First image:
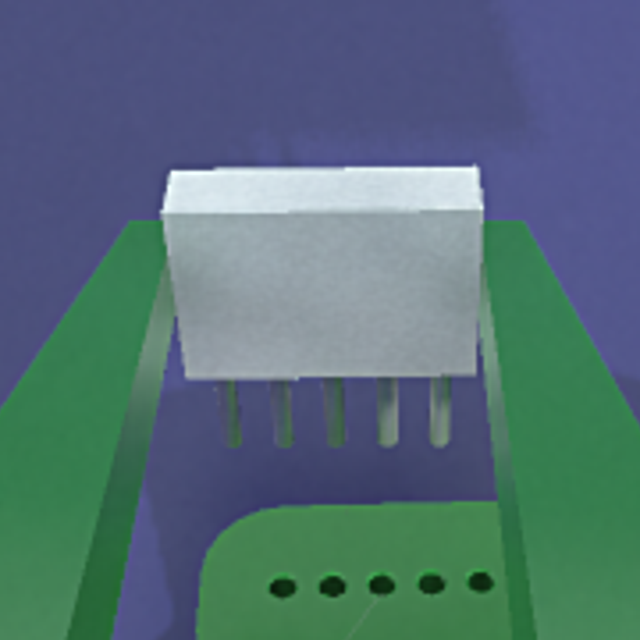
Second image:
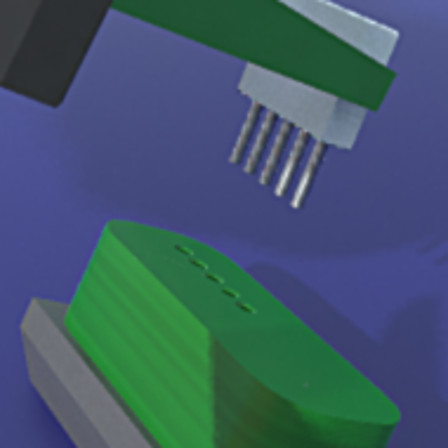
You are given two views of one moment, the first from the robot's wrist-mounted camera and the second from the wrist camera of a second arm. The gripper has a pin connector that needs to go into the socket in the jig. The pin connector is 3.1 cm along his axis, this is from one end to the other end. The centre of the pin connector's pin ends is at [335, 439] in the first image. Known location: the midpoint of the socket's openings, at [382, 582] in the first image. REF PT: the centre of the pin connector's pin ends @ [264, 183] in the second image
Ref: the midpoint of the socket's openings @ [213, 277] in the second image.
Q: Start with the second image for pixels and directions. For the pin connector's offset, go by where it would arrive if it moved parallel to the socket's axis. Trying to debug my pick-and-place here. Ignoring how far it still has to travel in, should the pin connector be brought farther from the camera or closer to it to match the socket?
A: Closer
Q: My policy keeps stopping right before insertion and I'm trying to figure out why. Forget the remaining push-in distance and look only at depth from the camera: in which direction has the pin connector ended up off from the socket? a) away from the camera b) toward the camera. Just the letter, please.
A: a
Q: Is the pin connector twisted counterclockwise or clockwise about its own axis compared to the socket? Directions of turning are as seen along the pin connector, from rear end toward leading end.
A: Clockwise
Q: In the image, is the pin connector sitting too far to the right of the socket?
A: Yes
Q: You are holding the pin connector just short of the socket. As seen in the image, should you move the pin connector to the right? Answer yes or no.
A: No
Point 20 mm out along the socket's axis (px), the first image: [383, 444]
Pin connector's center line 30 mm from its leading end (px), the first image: [323, 194]
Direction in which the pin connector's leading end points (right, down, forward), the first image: [0.02, 0.78, 0.62]
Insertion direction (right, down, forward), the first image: [0.00, 0.81, 0.59]
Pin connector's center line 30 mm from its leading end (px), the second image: [335, 10]
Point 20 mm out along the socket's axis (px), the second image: [266, 162]
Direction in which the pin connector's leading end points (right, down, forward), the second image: [-0.39, 0.92, 0.11]
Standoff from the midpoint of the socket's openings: 15.8 mm
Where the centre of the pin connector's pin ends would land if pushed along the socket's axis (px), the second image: [224, 270]
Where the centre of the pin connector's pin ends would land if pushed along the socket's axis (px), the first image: [337, 547]
